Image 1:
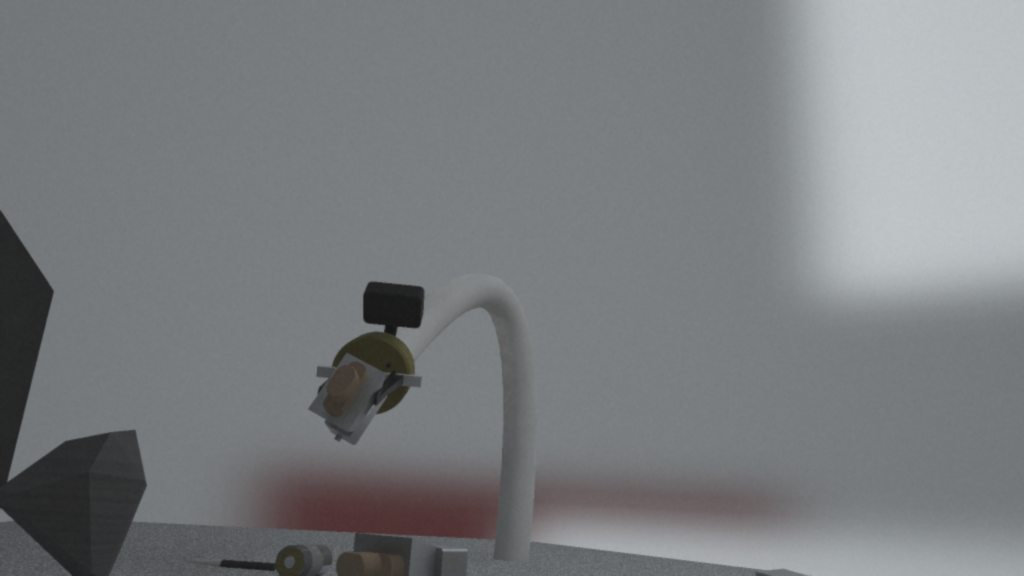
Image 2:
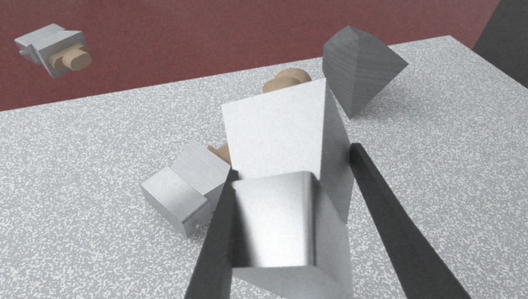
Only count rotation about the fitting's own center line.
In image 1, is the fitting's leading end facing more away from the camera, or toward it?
Toward

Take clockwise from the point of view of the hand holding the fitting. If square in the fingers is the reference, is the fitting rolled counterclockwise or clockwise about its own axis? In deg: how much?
Counterclockwise, 24°
